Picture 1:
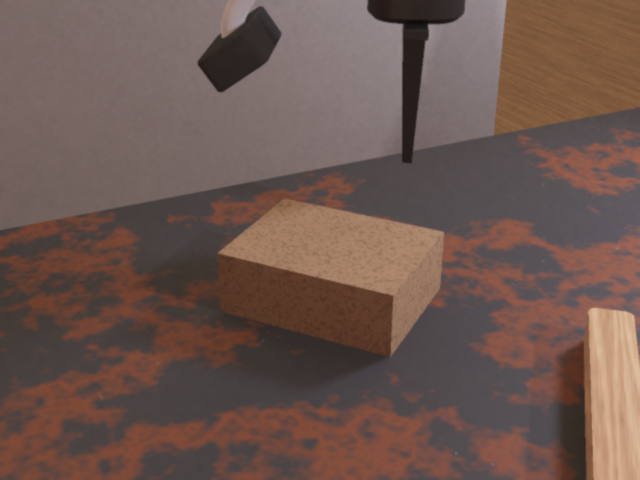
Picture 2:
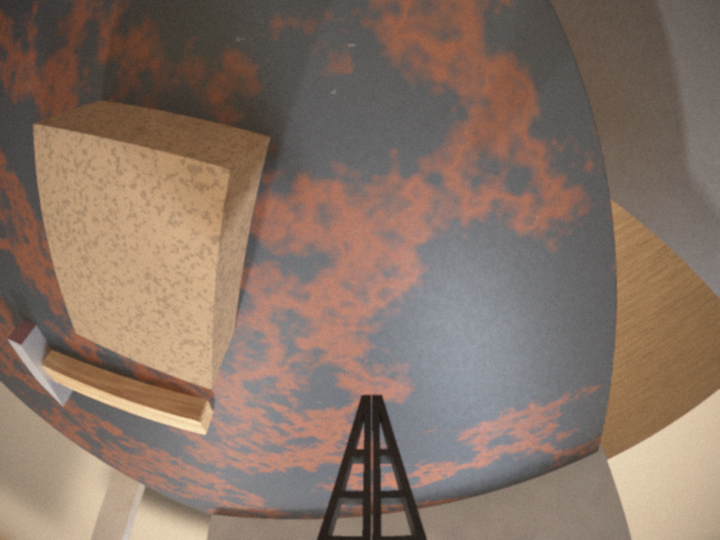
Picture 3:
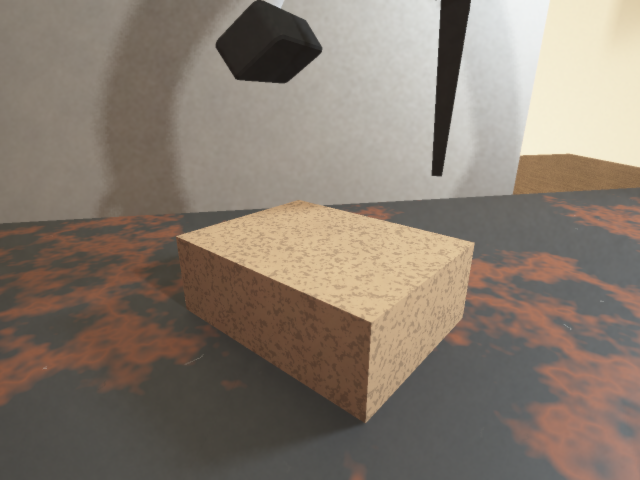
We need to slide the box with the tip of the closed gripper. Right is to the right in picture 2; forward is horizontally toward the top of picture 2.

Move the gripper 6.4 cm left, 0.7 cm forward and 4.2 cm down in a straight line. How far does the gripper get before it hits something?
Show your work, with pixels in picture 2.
Path of the gripper's tip: [371, 399] to [228, 301]
Height above the table: 5.1 cm to 1.0 cm
After 6.3 cm, a finger hits the box at [211, 344].
Answer: About 6.3 cm
